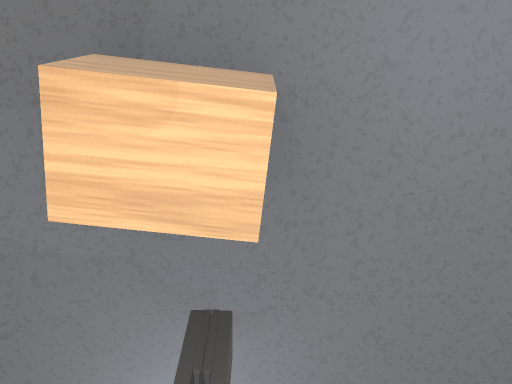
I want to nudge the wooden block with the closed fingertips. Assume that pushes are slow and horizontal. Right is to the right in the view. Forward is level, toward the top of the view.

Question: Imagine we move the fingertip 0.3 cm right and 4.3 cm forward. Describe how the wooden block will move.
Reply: It slides, and turns counterclockwise by about 20° (seen from above).

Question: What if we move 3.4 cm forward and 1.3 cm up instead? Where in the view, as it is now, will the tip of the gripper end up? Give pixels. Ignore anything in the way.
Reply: (200, 238)

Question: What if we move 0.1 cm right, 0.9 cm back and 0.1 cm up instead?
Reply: (216, 362)
